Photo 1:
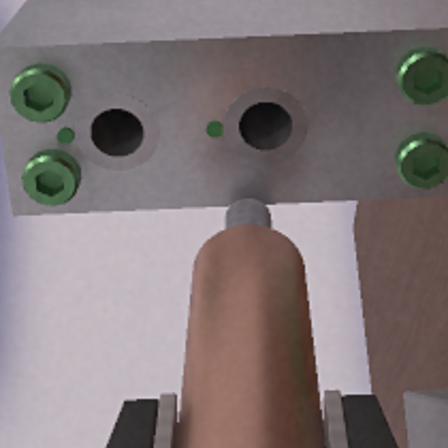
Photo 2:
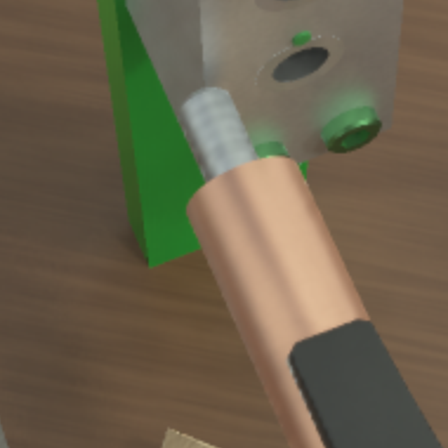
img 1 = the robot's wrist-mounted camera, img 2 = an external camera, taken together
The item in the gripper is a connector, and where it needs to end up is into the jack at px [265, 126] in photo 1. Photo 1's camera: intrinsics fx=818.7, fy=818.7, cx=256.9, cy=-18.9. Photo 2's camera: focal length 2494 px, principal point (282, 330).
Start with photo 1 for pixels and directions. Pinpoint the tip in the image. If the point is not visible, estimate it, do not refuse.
(248, 215)
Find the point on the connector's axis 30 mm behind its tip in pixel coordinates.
(250, 416)
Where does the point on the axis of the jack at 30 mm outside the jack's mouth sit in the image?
(276, 296)
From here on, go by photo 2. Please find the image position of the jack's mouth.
(300, 64)
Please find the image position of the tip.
(200, 97)
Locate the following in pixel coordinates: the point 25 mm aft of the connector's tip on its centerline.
(297, 311)
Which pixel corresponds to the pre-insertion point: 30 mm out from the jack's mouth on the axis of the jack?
(420, 317)
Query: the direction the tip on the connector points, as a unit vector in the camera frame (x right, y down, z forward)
[-0.39, -0.86, 0.33]
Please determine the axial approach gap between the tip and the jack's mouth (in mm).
0.8 mm
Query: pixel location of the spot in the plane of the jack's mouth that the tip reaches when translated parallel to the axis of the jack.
(197, 91)
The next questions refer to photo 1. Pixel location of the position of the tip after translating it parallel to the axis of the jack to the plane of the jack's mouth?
(248, 211)
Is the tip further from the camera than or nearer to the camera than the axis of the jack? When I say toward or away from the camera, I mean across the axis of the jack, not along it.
further
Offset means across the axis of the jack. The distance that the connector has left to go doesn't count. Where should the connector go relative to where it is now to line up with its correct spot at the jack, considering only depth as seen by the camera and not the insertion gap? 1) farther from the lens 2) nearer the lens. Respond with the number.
2
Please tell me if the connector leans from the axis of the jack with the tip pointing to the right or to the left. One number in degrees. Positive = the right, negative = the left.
0
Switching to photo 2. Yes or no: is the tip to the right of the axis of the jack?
no
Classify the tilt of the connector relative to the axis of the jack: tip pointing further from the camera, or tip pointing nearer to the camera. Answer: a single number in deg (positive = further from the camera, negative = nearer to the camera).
0
